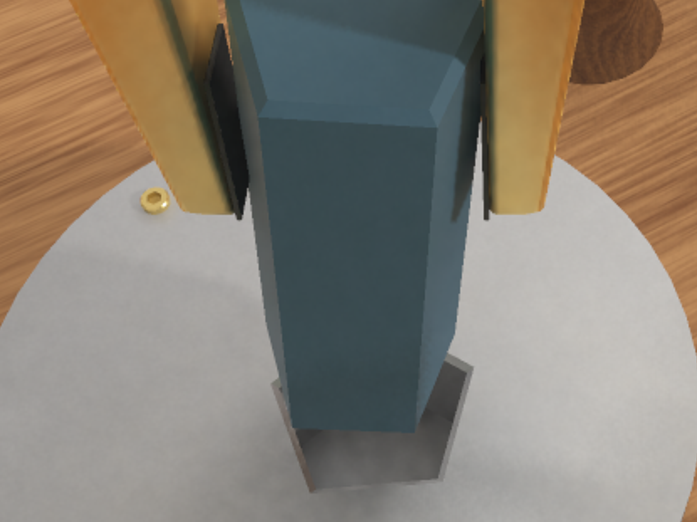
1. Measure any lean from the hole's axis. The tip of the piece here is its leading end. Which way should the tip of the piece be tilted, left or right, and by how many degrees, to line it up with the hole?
Right, 5.5 degrees

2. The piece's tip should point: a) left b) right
b

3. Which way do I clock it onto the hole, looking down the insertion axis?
Counterclockwise

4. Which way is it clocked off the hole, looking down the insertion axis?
Clockwise

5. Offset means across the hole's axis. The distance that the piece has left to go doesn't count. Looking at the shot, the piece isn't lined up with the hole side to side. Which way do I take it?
Right

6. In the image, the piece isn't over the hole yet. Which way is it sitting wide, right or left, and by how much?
Left, 0.7 mm

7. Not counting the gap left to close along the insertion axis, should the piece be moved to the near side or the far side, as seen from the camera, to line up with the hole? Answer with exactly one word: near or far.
near
